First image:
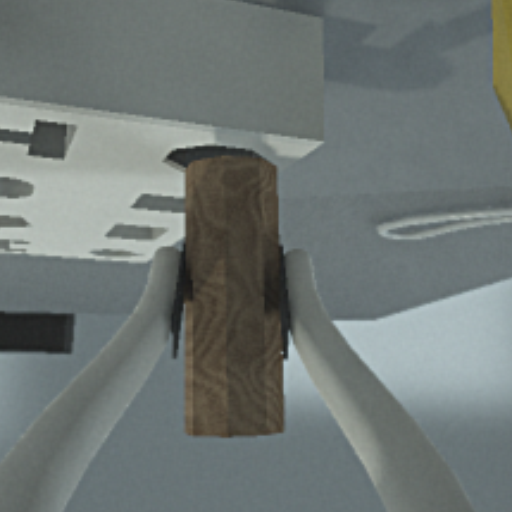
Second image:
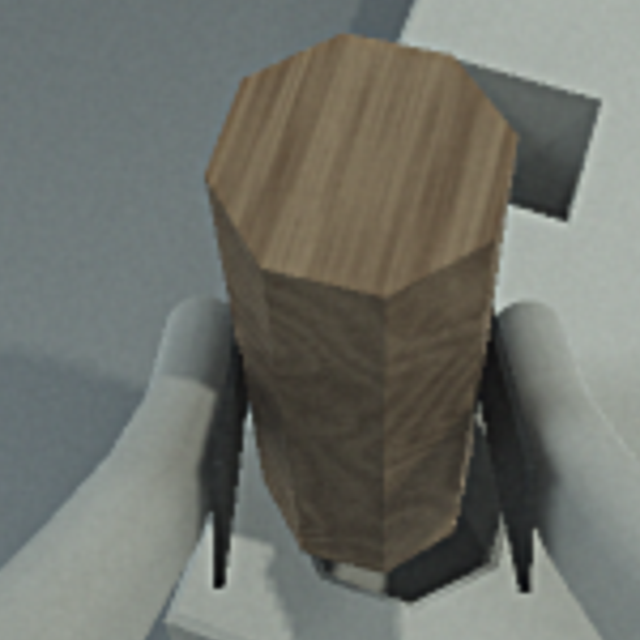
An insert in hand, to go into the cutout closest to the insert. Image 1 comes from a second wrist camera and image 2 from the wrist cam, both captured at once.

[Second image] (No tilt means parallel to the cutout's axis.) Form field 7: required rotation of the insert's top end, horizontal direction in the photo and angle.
Right, 2°

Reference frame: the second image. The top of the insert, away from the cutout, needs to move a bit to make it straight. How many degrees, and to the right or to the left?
2° to the right

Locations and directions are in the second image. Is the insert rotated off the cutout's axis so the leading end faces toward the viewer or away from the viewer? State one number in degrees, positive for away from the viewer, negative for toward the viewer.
-1
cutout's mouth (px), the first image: [215, 161]
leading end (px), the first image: [230, 168]
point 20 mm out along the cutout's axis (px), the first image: [213, 238]
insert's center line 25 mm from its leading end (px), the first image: [232, 265]
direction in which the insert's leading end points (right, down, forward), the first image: [-0.02, -0.97, 0.22]
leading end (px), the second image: [367, 466]
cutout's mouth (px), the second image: [401, 484]
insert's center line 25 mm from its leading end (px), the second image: [366, 375]
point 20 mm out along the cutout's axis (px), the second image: [411, 419]
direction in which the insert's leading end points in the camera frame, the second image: [0.02, 0.62, 0.78]
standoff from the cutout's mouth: 1.3 mm
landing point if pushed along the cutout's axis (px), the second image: [367, 470]
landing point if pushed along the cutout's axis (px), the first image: [230, 163]
